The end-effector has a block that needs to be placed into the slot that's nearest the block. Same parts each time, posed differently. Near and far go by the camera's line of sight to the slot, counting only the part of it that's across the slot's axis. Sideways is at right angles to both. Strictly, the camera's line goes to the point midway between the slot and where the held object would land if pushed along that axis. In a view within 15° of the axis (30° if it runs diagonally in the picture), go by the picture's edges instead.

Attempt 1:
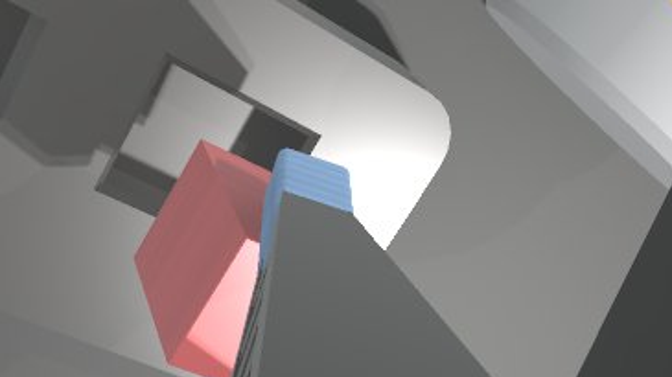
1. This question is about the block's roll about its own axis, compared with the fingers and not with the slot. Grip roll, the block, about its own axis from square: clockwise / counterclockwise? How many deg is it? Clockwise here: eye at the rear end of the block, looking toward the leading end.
clockwise, 12°
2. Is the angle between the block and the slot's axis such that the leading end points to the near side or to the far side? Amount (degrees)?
near side, 2°

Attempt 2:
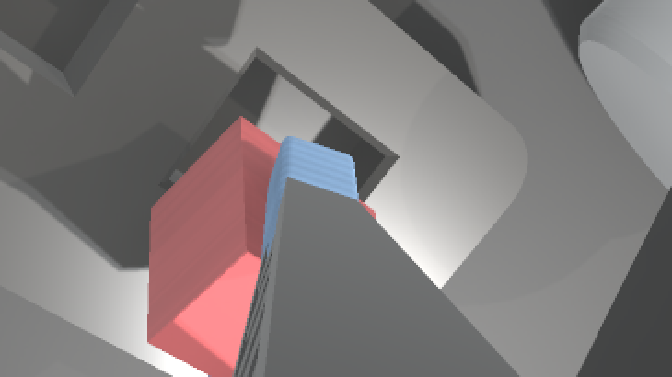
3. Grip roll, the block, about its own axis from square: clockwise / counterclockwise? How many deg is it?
clockwise, 21°
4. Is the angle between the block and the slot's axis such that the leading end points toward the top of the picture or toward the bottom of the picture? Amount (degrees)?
up, 15°
